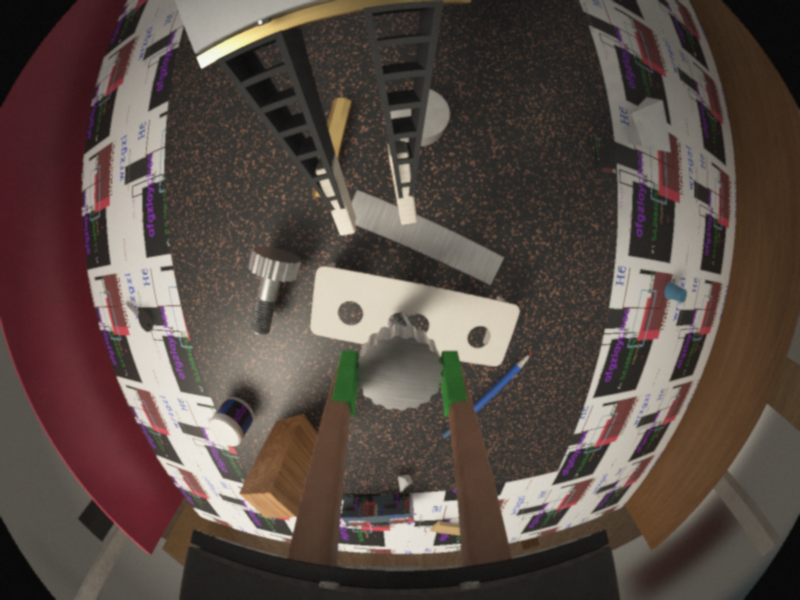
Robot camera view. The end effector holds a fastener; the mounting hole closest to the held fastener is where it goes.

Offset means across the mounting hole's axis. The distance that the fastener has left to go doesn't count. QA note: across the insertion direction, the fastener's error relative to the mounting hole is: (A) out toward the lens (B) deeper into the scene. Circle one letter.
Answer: A
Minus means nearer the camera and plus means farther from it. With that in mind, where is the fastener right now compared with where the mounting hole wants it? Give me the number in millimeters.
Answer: -5 mm
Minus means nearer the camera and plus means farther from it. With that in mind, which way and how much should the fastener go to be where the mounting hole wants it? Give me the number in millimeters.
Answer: +5 mm
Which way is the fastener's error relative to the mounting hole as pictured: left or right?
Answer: Left
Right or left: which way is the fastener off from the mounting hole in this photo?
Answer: It's off to the left.
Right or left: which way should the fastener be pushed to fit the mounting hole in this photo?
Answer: It should be pushed to the right.
